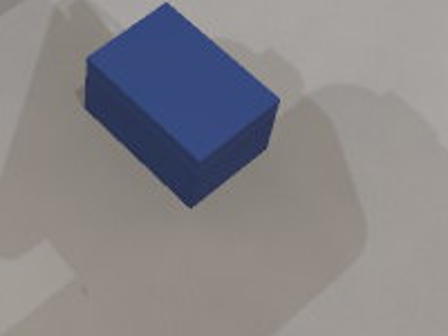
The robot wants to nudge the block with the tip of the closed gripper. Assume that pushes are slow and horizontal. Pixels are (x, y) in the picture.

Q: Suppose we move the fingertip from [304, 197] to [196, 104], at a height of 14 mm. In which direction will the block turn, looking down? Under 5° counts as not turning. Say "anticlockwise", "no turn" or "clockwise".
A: no turn
